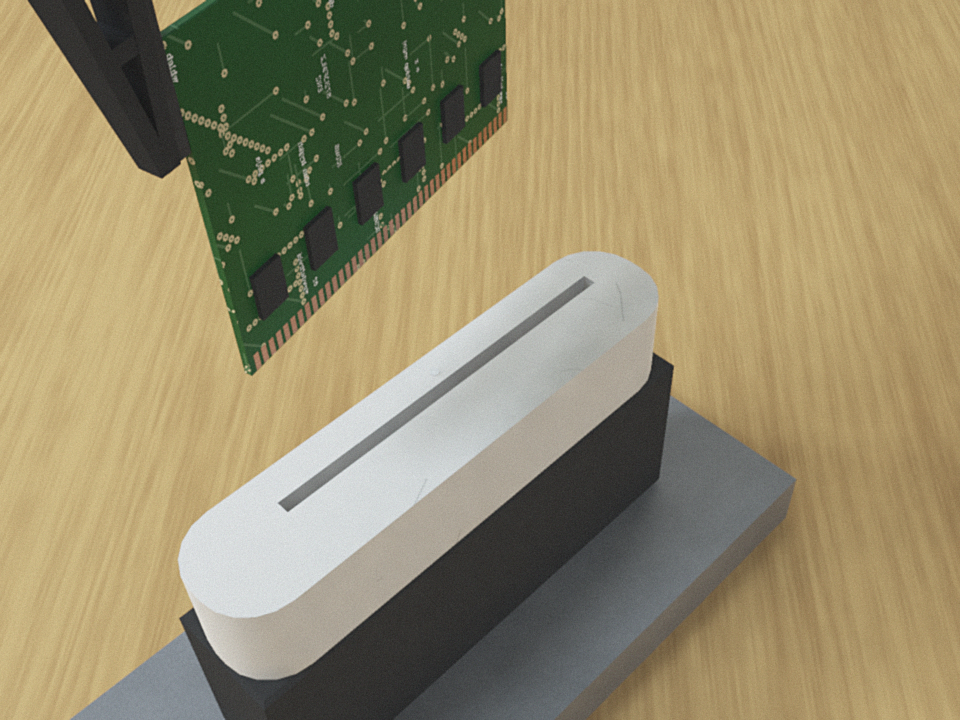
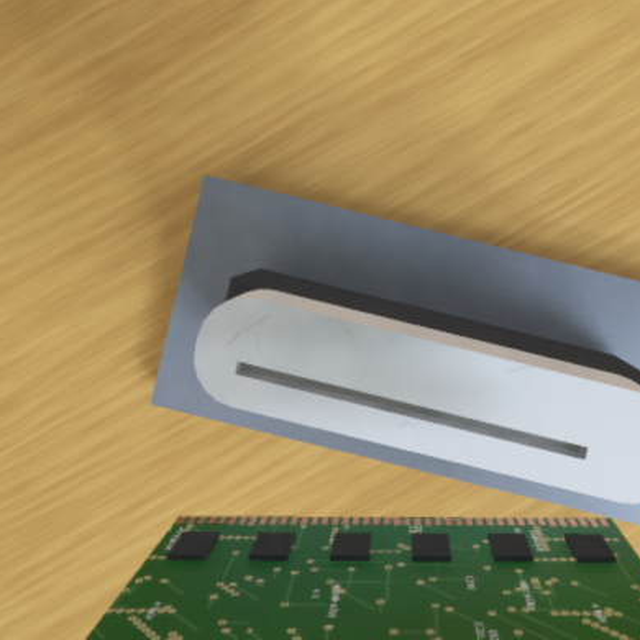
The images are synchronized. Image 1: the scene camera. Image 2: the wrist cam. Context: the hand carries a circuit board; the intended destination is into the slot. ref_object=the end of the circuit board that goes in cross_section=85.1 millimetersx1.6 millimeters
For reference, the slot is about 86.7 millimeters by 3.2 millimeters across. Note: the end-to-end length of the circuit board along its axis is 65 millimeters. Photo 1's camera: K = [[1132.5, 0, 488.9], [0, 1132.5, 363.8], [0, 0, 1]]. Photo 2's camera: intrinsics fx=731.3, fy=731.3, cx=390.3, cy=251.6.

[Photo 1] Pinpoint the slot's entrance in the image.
(449, 383)
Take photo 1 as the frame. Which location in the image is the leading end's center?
(390, 233)
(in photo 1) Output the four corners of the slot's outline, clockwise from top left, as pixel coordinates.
(279, 501), (582, 277), (593, 283), (289, 510)
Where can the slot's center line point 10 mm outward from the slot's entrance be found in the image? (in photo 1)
(446, 350)
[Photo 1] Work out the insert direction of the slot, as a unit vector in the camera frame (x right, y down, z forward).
[0.03, 0.68, 0.74]
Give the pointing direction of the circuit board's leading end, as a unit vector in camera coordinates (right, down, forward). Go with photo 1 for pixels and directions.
[0.03, 0.68, 0.73]
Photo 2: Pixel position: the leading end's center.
(394, 520)
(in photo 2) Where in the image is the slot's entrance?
(411, 410)
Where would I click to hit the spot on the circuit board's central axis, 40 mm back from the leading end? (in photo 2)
(392, 632)
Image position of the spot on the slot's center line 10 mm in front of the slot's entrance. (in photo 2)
(412, 421)
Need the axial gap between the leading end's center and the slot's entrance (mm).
31.7 mm
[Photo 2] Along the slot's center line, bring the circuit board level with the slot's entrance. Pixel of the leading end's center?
(394, 467)
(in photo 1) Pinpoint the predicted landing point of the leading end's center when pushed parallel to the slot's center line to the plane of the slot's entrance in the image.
(404, 347)
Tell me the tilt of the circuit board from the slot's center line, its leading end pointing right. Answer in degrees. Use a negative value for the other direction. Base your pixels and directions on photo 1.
-0.2
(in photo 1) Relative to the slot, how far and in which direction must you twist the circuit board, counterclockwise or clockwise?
Twist it 13.8° clockwise.
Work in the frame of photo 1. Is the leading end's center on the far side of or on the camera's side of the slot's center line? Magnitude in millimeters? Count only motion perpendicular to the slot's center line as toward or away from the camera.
Far side, 11.7 mm
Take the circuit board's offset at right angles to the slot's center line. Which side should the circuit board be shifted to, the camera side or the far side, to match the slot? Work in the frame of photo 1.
The camera side, 11.7 mm.
